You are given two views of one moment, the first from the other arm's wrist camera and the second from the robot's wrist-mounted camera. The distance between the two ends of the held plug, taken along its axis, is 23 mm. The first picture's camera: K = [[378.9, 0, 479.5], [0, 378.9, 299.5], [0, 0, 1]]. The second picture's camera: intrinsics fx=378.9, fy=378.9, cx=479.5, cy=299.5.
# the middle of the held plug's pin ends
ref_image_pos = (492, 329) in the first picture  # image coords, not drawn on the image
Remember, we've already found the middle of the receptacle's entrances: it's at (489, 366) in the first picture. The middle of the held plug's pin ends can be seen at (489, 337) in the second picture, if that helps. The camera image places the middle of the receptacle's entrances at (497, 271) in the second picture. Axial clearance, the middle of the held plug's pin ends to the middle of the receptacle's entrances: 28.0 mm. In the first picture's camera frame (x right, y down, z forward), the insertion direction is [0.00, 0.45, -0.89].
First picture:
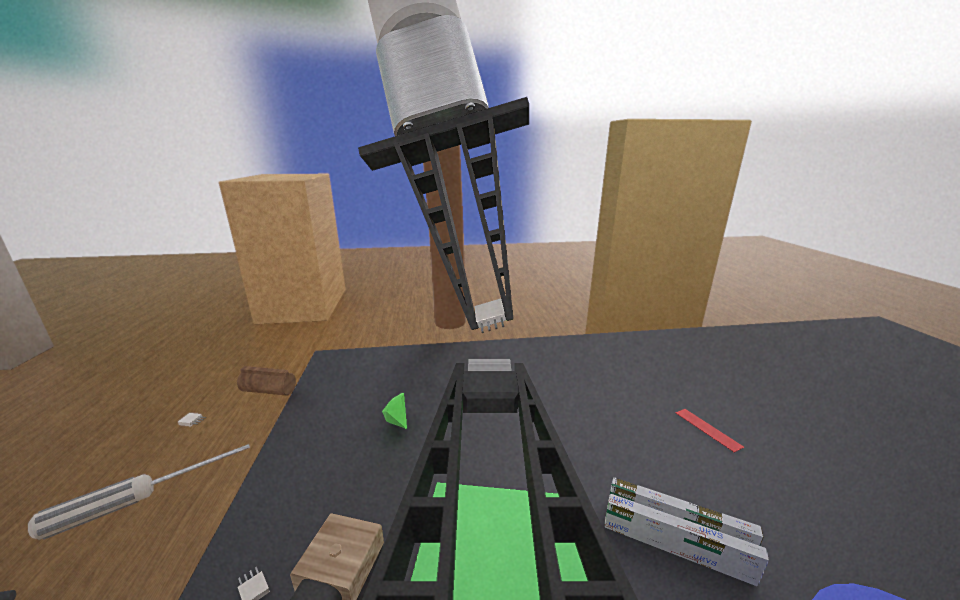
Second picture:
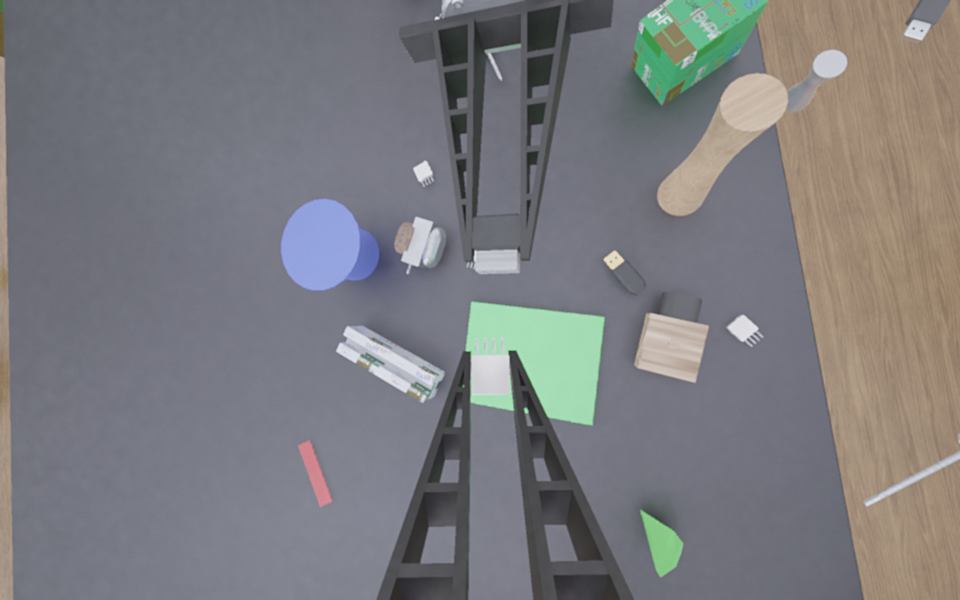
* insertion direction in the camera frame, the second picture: [0.03, -0.99, 0.13]
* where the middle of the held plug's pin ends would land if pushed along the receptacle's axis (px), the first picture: (494, 363)
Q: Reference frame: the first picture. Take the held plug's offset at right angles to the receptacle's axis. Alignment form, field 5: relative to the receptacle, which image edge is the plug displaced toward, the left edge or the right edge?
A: Right edge
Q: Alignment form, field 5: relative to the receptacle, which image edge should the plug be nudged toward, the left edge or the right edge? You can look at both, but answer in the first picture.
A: Left edge
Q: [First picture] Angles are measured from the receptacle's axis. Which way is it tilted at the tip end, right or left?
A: right
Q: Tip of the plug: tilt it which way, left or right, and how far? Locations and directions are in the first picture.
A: 3.5° to the left
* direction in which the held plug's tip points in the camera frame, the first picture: [0.06, 0.51, -0.86]
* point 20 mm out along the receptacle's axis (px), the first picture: (488, 340)
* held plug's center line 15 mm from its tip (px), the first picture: (490, 312)
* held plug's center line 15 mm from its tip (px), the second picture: (490, 375)
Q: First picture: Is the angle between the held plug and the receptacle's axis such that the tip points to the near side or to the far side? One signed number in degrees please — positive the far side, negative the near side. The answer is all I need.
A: 3.8
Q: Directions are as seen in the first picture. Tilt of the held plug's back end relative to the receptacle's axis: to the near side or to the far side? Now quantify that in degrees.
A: 3.8° to the near side
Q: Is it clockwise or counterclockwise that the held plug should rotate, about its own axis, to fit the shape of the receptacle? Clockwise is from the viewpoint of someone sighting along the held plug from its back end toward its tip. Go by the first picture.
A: counterclockwise
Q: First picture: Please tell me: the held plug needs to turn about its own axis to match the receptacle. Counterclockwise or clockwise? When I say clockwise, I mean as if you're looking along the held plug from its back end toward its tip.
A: counterclockwise
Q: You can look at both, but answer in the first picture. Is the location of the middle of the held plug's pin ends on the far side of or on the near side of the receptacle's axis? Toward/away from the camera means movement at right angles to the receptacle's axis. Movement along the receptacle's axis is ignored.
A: near side
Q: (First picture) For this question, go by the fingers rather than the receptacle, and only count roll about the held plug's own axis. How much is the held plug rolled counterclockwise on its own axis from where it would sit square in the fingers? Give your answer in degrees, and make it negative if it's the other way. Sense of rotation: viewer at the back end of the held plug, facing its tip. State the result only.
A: -2.1
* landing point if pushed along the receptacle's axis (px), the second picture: (491, 271)
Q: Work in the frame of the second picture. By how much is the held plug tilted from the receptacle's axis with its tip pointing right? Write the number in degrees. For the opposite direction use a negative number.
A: -2.8
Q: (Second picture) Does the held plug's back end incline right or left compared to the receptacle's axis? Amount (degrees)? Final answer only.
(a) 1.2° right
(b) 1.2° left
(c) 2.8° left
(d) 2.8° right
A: d
